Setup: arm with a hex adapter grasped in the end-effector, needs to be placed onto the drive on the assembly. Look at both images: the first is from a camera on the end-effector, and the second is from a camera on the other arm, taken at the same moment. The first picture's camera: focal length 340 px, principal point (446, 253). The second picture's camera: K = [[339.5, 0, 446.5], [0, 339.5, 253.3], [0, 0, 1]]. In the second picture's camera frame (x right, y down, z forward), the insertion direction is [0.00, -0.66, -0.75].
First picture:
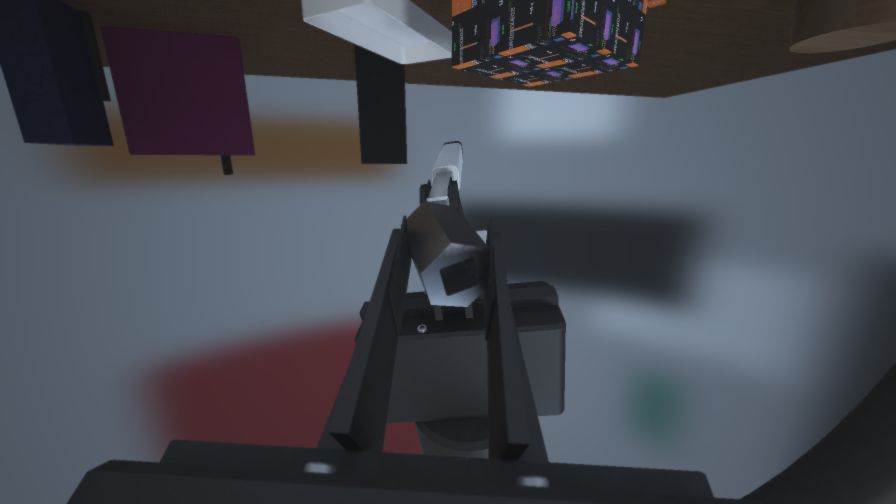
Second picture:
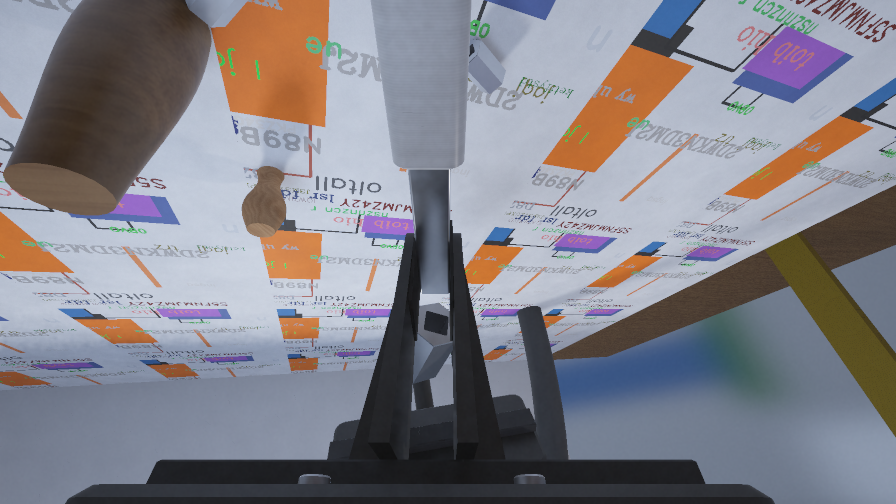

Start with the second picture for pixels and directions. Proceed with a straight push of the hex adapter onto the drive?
No. Tilt the hex adapter's back end 20° to the right and 7° further from the camera, pivoting on its leading end. Turn it 5° clockwise, as seen from its back end. Shift the hex adapter 2.2 mm nearer to the camera. Then push it straight on.
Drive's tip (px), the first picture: (438, 208)
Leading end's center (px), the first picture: (431, 229)
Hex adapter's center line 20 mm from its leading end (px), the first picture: (448, 258)
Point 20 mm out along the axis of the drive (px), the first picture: (434, 225)
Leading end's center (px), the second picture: (436, 322)
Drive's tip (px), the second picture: (435, 284)
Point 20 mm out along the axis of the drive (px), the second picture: (436, 315)
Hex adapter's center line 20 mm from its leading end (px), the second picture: (422, 349)
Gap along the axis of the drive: 29.8 mm
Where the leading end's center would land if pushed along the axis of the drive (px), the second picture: (434, 278)
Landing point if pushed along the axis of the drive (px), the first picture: (438, 203)
